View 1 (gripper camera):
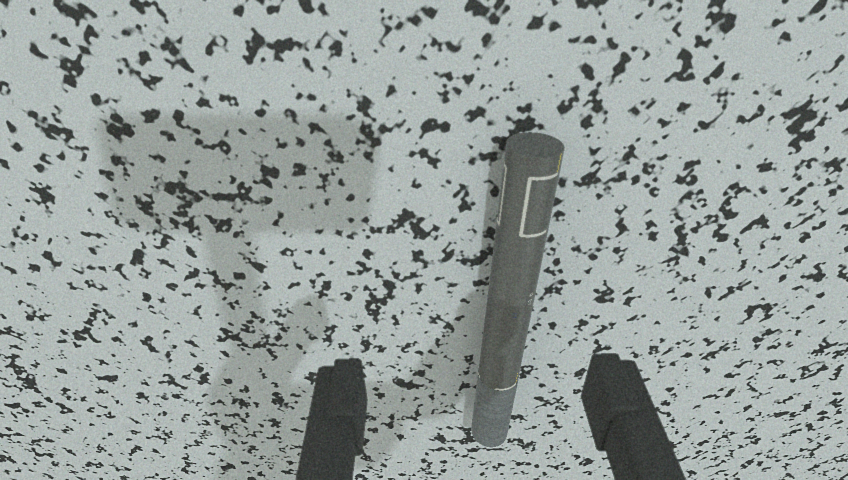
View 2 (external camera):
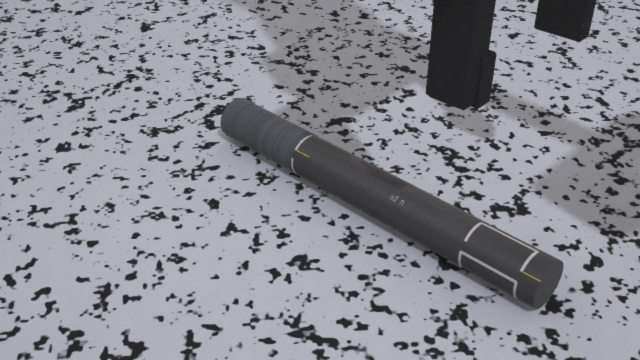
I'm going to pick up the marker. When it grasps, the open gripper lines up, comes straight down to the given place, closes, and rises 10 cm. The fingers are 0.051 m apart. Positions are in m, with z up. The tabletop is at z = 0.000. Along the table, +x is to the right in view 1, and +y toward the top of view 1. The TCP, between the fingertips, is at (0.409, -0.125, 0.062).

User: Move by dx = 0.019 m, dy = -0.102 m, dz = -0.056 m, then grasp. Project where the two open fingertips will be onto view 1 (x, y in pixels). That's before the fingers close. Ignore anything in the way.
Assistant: (436, 419) and (550, 417)

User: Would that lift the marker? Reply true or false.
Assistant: true

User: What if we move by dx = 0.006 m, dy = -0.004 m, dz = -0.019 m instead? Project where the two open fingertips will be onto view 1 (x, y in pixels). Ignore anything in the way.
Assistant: (395, 328) and (586, 325)
